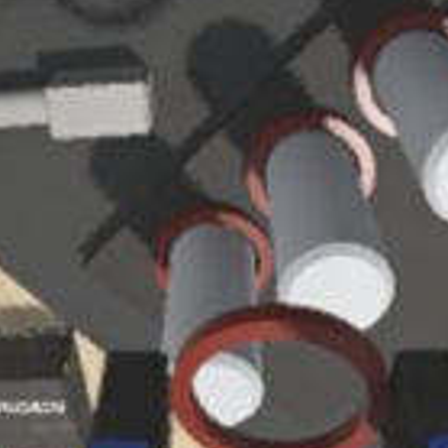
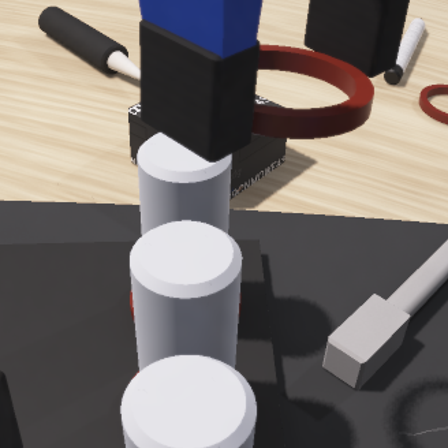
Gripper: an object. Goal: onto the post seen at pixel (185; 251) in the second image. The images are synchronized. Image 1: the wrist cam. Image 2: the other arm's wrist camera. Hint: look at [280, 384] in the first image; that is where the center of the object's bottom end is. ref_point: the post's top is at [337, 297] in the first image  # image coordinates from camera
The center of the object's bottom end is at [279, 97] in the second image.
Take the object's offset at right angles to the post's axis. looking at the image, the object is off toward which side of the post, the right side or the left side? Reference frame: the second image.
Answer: the right side
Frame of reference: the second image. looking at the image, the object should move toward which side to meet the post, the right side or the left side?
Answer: the left side
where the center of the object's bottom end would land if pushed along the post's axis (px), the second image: [266, 242]
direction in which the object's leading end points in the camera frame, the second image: [-0.07, 0.75, 0.66]
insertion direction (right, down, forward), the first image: [0.00, -0.59, 0.81]
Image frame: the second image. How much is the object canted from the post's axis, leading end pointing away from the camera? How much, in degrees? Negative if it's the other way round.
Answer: -5.7
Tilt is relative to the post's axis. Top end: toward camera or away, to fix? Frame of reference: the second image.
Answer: toward
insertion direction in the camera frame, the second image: [-0.04, 0.68, 0.73]
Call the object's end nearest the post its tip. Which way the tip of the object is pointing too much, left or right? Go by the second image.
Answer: It points too much to the left.
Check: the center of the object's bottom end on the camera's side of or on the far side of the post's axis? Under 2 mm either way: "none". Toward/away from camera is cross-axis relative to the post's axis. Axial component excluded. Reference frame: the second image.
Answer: far side
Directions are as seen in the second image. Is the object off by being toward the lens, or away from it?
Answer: Away from the lens, 4 mm.
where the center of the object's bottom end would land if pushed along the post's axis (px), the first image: [269, 256]
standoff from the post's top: 0.036 m
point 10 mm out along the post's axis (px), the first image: [343, 328]
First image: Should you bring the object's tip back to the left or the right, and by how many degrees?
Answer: The left, 5.7°
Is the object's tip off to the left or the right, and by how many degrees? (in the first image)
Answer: The right, 5.7°
